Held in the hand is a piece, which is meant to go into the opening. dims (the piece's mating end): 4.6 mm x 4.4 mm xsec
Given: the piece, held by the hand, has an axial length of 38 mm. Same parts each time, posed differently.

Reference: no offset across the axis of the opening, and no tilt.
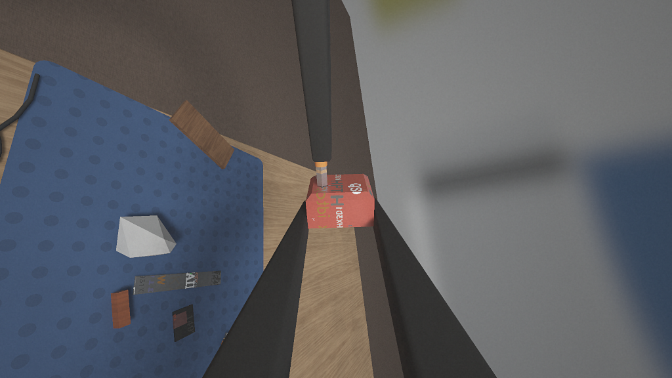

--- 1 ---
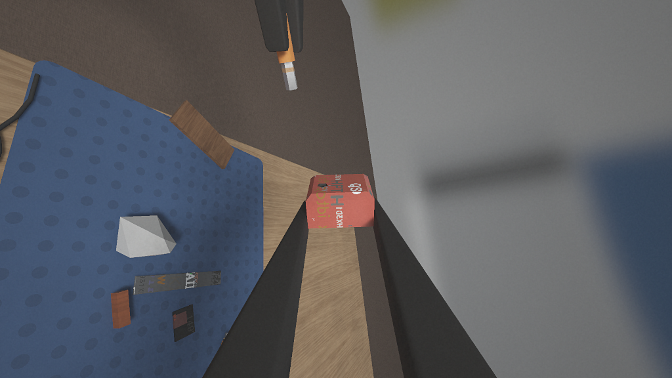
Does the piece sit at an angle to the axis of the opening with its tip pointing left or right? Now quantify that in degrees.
Right, 5°
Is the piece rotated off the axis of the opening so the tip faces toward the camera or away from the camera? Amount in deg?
Away, 4°
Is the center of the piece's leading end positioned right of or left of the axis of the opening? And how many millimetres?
Left, 9.3 mm
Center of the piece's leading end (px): (292, 89)
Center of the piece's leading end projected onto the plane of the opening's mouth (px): (302, 185)

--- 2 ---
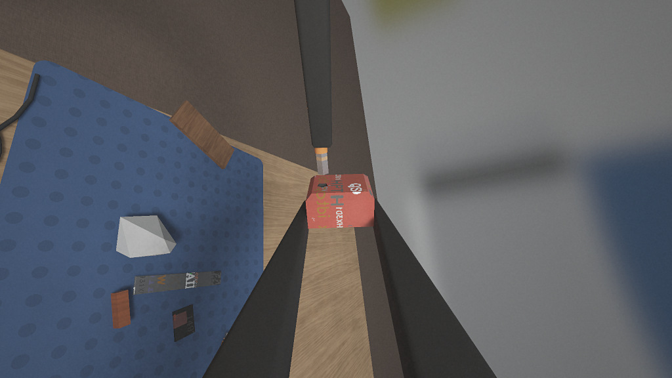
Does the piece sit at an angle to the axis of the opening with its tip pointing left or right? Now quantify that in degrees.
Right, 2°
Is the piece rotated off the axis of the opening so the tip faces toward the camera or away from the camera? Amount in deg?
0°
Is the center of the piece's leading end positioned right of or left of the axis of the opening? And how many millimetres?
Right, 0.8 mm
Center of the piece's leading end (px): (323, 173)
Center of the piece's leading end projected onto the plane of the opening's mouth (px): (324, 187)

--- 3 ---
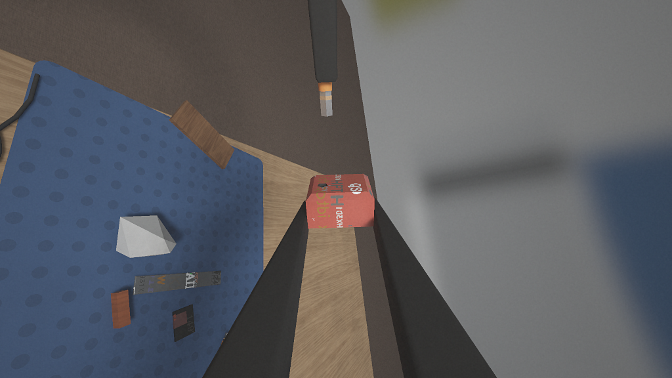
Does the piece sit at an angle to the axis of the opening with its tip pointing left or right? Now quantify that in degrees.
0°
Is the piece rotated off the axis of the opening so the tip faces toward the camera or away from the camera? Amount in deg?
Away, 3°
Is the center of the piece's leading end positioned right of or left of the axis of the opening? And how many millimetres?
Right, 3.6 mm
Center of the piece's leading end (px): (326, 115)
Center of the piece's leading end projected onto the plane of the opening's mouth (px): (330, 183)

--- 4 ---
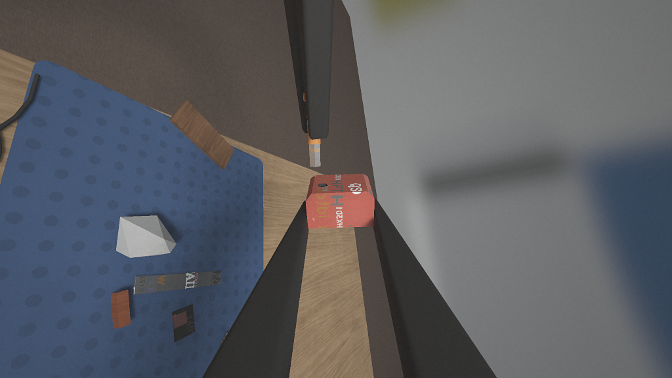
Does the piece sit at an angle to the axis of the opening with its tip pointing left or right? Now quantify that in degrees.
Left, 2°
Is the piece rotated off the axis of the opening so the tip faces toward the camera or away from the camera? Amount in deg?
Toward, 11°
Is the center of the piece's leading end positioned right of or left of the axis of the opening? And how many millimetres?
Left, 2.6 mm
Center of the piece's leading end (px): (315, 166)
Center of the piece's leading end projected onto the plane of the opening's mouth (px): (316, 185)

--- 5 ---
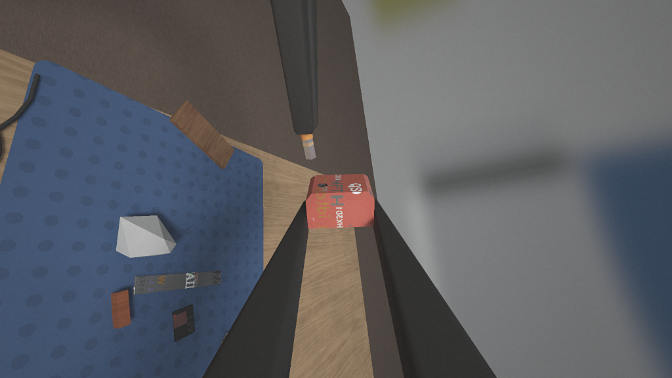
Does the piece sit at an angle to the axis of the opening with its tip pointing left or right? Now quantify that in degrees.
Right, 6°
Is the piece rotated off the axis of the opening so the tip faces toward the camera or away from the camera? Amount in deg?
Away, 4°
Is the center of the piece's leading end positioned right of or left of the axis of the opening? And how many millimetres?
Left, 4.3 mm
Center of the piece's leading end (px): (310, 157)
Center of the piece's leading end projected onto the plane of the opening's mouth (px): (312, 180)

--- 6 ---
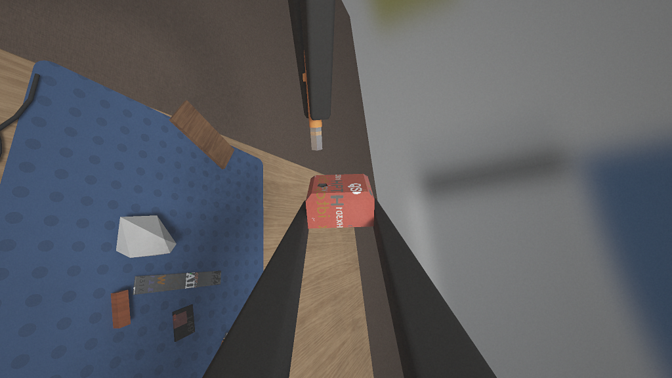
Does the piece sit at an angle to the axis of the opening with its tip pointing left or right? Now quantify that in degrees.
0°
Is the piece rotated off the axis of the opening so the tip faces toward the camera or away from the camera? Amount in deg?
Toward, 4°
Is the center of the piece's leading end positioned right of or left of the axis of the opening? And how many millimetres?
Left, 1.3 mm
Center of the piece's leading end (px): (317, 149)
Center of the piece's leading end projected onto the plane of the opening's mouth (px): (319, 184)

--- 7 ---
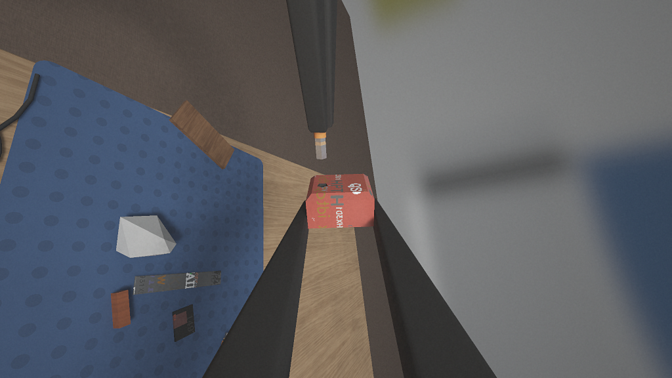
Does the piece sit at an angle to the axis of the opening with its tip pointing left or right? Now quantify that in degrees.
0°
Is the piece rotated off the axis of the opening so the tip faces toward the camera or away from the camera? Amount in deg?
Toward, 2°
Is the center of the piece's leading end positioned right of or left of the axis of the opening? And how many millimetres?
Right, 0.3 mm
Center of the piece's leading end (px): (321, 158)
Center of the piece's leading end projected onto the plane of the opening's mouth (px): (322, 180)
